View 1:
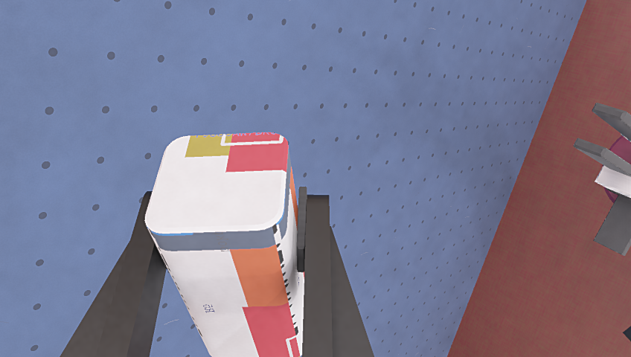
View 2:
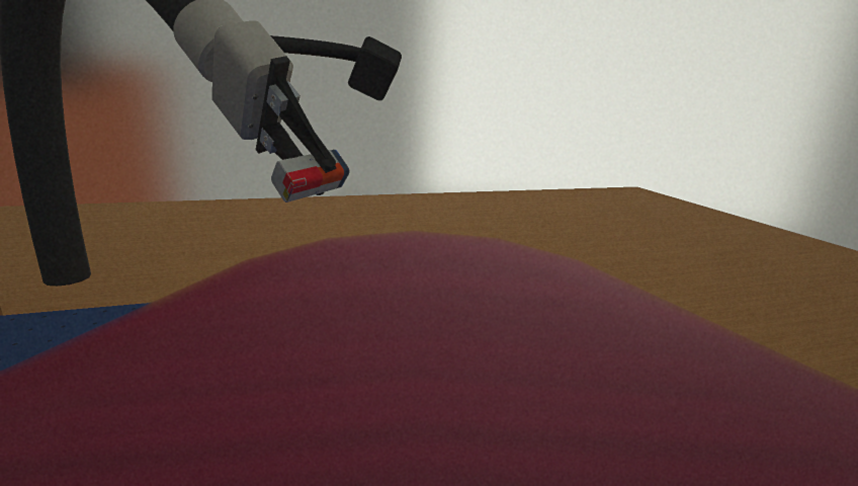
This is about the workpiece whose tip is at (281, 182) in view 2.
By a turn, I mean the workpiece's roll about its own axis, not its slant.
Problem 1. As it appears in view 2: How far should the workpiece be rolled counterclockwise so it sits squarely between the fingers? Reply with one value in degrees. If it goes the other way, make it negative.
-0.2
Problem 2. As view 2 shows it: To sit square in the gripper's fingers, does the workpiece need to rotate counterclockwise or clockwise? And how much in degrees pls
0.2° clockwise
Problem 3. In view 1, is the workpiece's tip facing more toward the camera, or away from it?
away
